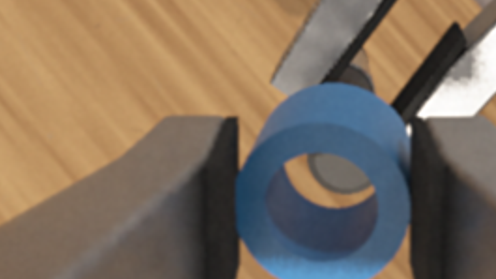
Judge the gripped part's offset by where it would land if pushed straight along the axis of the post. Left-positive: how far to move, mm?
-2.3 mm
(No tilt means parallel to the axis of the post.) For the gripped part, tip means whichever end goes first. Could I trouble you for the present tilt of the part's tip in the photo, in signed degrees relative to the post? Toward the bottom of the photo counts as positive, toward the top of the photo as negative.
-6°
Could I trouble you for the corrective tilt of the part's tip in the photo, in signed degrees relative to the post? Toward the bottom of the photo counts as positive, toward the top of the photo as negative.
+6°
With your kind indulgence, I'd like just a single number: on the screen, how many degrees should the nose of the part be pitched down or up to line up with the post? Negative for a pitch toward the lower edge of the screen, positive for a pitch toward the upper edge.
-6°
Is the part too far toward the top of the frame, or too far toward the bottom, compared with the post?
Too far toward the top
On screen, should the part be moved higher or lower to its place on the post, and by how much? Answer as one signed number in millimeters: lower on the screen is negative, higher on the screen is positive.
-7.1 mm
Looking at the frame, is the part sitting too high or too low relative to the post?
Too high
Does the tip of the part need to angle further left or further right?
Further left
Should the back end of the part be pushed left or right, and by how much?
Right, 6°
